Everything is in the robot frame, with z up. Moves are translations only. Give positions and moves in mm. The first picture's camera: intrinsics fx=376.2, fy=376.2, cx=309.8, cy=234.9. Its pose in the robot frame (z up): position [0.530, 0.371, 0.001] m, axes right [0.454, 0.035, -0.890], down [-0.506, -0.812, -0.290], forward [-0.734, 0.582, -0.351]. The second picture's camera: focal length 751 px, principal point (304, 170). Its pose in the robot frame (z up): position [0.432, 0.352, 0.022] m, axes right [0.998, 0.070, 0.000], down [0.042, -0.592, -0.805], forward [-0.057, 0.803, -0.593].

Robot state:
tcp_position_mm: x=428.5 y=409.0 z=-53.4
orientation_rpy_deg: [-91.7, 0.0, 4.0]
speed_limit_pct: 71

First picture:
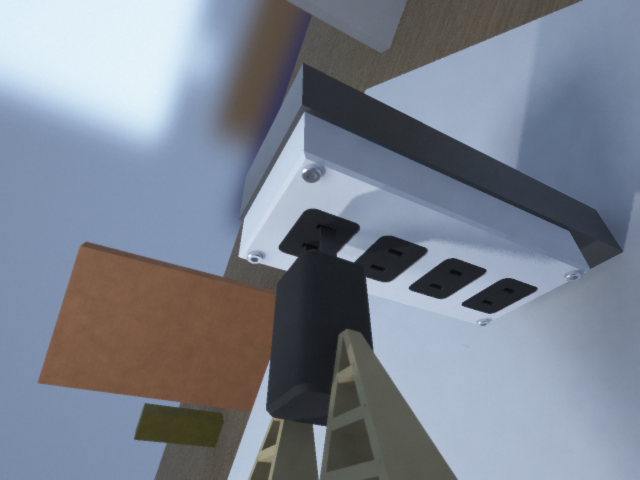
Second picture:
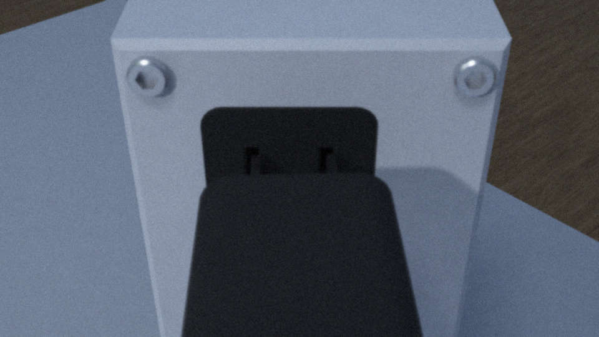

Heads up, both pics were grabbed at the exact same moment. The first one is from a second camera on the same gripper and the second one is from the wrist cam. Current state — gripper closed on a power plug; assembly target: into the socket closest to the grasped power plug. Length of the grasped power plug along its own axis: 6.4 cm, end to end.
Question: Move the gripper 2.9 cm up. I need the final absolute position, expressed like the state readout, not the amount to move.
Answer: x=428.5 y=409.0 z=-24.4
